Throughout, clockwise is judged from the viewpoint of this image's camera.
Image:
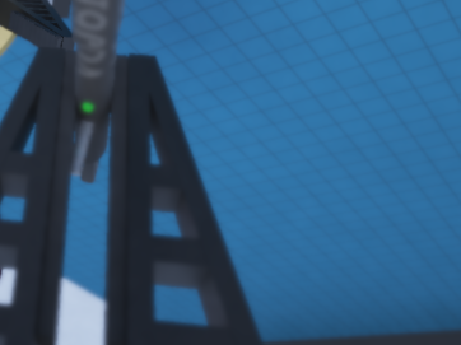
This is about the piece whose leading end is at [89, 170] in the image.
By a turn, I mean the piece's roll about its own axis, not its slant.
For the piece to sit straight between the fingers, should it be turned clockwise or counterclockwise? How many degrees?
Counterclockwise, 11.3 deg
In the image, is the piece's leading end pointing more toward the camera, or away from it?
Away
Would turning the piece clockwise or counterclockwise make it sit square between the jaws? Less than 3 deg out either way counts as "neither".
Counterclockwise
